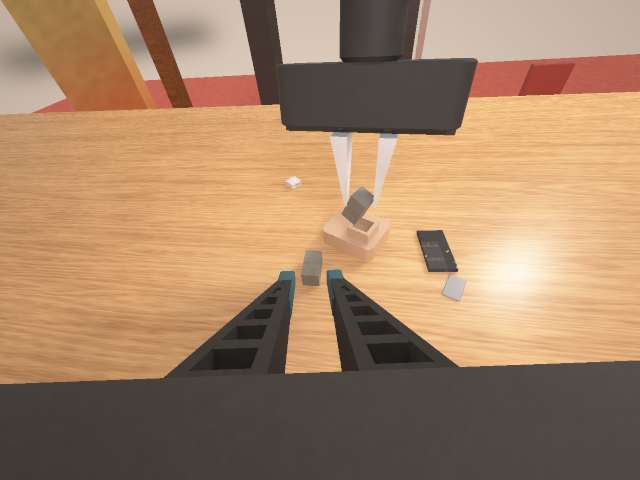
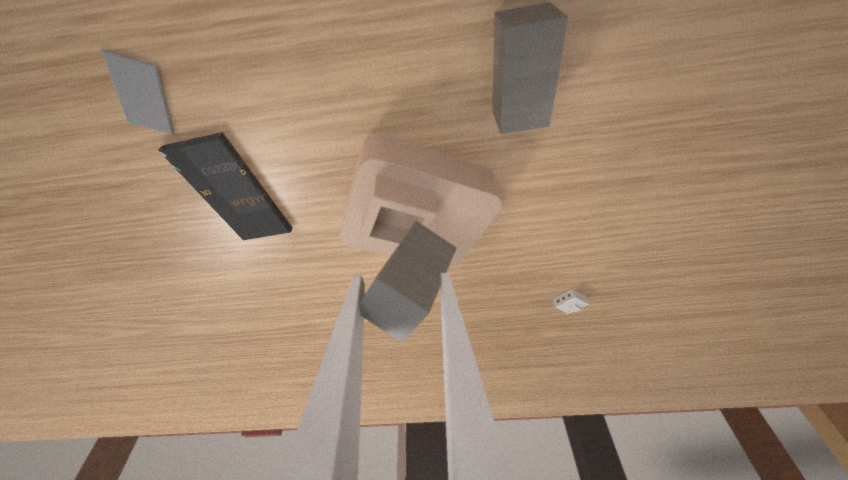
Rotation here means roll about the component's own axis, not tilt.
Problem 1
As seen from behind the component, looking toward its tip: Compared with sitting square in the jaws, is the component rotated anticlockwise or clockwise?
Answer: Clockwise
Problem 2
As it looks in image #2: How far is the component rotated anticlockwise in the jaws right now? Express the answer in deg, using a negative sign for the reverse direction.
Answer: -30
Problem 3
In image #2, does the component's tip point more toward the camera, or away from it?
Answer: Away
